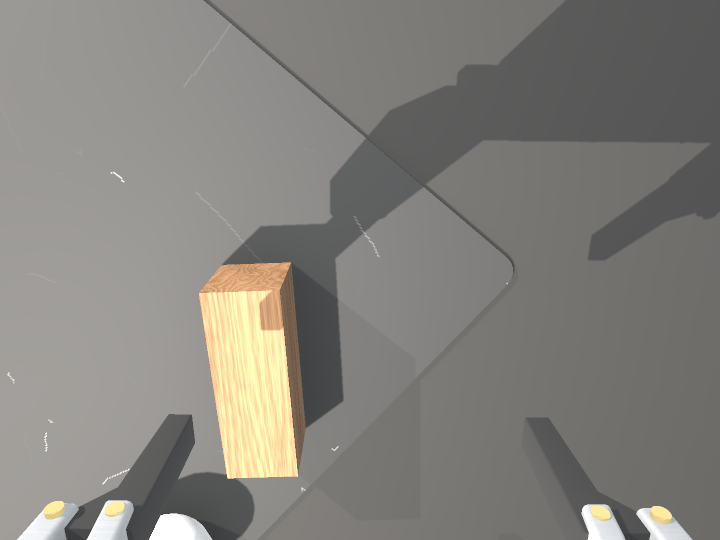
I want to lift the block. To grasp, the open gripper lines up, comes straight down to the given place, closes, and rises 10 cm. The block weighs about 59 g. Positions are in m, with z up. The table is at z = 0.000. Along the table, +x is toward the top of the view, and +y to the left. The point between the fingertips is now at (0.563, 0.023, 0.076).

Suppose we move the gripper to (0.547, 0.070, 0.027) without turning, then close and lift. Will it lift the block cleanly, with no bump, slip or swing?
Yes

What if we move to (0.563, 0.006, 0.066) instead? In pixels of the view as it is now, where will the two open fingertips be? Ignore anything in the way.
(250, 411) and (562, 413)

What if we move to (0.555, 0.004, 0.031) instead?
(275, 378) and (535, 380)

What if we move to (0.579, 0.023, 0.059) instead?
(203, 361) and (513, 364)

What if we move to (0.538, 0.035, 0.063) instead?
(180, 463) and (474, 465)
